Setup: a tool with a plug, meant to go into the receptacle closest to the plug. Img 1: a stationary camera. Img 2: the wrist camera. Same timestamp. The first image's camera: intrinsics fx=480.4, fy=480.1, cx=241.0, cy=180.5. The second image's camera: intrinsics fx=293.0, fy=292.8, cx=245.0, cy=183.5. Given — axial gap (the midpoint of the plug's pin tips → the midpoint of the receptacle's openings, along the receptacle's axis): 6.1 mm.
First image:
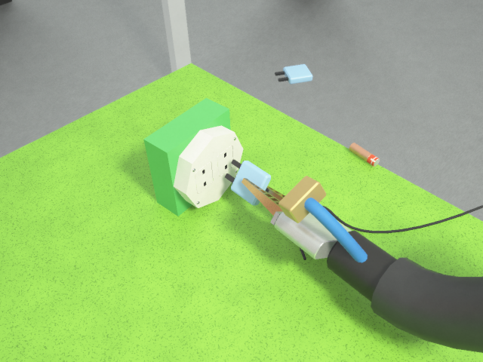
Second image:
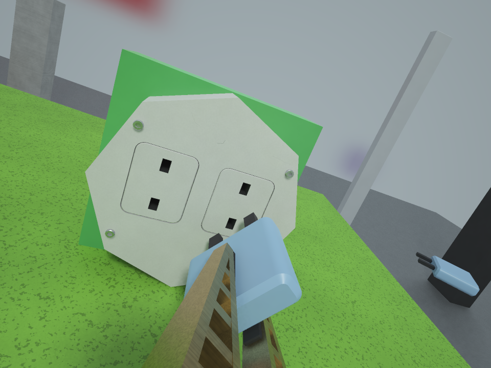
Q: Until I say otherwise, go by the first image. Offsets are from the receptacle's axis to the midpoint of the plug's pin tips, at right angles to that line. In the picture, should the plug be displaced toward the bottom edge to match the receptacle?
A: No
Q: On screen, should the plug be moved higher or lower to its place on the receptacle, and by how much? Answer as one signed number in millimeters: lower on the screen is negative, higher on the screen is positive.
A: +6.2 mm
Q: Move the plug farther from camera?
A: No
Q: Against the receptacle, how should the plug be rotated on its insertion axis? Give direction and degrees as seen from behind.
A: Anticlockwise 37°
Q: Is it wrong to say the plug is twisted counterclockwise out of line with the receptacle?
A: Yes
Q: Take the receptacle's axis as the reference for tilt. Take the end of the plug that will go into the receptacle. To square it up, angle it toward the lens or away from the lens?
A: Toward the lens
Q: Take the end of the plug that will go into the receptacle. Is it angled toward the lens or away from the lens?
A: Away from the lens
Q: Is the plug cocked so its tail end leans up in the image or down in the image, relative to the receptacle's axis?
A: down
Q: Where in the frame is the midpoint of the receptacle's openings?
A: (225, 161)
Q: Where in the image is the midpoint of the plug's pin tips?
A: (229, 168)
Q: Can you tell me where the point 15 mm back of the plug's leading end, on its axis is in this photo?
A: (236, 173)
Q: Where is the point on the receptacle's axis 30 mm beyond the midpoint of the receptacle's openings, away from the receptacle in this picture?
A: (242, 170)
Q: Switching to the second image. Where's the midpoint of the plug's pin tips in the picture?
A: (233, 227)
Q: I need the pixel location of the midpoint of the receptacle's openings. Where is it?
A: (237, 206)
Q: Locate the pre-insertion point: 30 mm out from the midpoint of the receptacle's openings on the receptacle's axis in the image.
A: (247, 236)
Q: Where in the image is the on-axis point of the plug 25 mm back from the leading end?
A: (234, 254)
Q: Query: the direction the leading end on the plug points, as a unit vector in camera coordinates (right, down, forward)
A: [-0.07, -0.35, 0.94]
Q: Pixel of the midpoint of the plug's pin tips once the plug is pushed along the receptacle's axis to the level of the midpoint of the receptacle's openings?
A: (231, 222)
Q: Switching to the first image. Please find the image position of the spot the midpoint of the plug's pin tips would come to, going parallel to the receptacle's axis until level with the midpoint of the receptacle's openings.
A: (226, 166)
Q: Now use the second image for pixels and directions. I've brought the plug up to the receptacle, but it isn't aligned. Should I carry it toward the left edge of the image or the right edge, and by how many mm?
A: The right edge, 5.6 mm
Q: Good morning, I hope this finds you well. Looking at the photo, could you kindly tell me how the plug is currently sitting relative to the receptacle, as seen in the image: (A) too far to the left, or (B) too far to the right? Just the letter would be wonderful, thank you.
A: A
